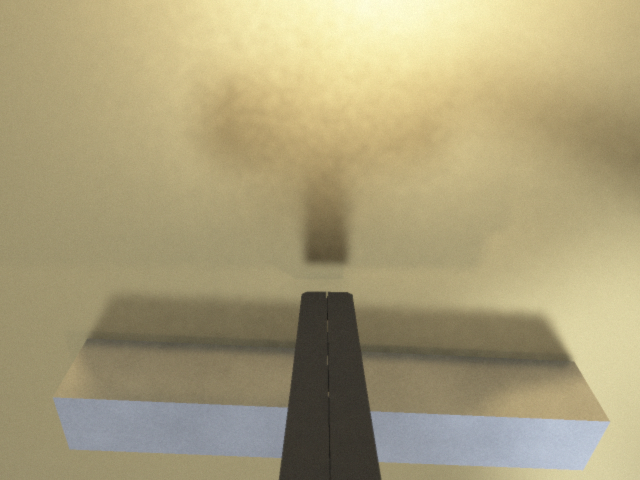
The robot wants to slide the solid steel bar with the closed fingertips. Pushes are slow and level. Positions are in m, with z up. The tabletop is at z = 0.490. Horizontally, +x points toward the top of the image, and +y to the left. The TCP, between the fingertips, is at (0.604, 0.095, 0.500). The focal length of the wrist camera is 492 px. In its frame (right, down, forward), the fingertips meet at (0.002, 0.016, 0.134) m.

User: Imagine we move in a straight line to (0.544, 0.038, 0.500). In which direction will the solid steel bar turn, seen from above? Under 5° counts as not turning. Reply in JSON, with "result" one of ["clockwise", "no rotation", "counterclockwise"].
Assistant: {"result": "clockwise"}

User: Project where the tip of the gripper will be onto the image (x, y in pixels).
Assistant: (496, 439)

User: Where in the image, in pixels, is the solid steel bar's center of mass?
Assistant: (332, 403)

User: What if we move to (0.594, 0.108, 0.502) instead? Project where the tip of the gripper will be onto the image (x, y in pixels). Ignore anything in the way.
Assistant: (280, 333)

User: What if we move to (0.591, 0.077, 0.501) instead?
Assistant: (392, 338)

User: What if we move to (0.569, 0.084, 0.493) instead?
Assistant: (362, 371)
